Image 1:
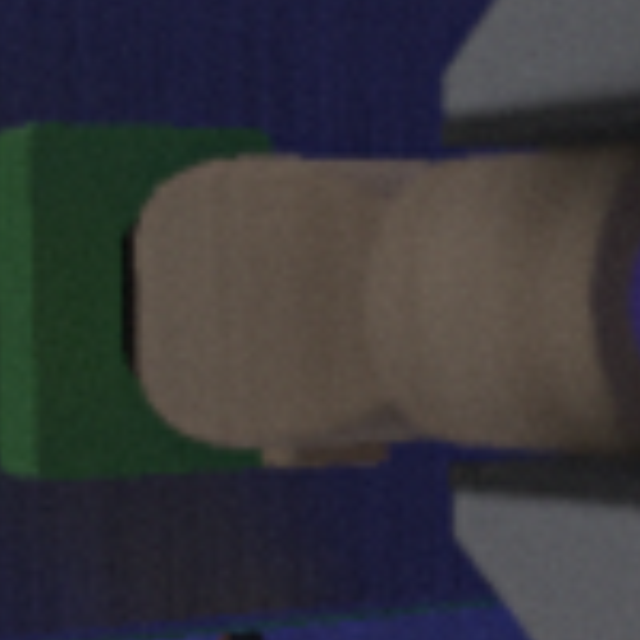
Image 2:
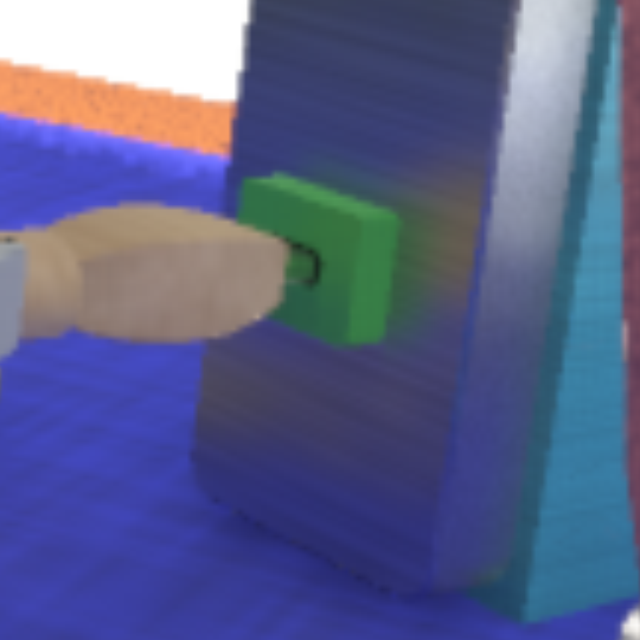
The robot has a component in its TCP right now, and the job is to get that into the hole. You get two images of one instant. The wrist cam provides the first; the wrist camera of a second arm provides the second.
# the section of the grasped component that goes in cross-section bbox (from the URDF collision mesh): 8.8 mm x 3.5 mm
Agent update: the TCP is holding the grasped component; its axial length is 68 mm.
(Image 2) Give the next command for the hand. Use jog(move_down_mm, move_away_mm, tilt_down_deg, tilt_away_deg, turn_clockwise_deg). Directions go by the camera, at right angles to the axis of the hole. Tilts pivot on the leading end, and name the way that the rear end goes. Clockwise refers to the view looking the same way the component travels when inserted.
jog(0.0, -0.1, 0, 0, 0)
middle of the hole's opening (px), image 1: (158, 300)
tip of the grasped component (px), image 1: (160, 302)
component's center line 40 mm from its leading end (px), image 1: (508, 301)
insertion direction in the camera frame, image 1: [-0.59, 0.00, 0.81]
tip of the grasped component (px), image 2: (290, 260)
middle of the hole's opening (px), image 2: (292, 260)
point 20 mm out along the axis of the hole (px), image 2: (163, 272)
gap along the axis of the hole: 0.2 mm
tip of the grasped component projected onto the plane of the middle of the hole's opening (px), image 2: (291, 260)
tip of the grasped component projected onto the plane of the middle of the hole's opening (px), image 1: (158, 302)
